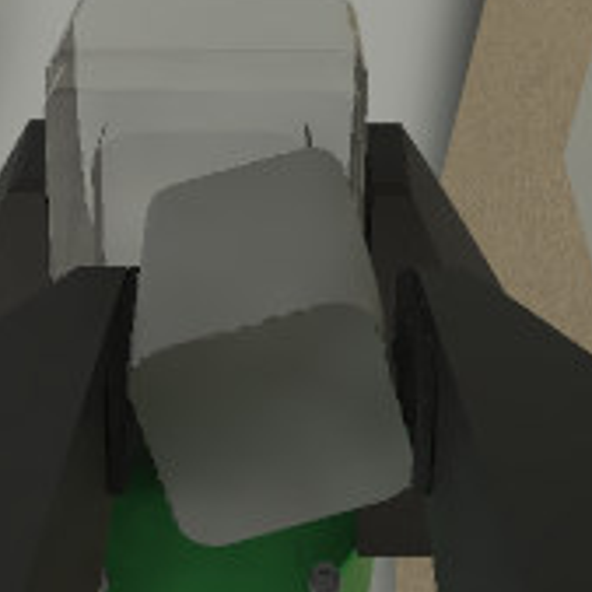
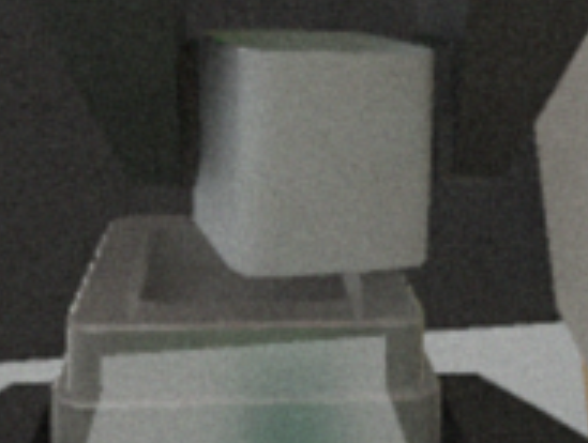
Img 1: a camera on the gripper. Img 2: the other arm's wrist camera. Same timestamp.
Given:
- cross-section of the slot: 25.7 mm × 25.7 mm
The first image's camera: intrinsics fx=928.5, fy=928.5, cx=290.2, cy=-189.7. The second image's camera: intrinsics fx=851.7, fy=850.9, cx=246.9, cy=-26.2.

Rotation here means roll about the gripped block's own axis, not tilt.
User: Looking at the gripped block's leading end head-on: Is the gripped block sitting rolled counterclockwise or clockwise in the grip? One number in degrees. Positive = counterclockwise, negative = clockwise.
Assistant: -16
